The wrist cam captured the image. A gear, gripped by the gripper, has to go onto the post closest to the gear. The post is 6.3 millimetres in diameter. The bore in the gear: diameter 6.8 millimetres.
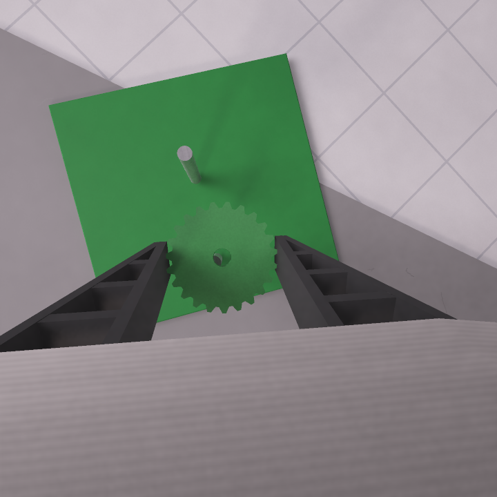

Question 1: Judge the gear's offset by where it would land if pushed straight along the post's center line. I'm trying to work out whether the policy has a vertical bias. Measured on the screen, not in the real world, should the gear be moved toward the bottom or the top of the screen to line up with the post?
Bottom

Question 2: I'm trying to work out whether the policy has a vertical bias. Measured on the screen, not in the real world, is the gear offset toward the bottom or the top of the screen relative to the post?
Top

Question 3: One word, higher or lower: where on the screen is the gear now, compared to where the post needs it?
higher

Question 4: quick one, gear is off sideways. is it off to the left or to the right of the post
to the right

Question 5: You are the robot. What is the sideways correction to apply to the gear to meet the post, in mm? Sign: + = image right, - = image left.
-4 mm

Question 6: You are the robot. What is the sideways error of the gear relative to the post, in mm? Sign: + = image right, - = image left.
+4 mm
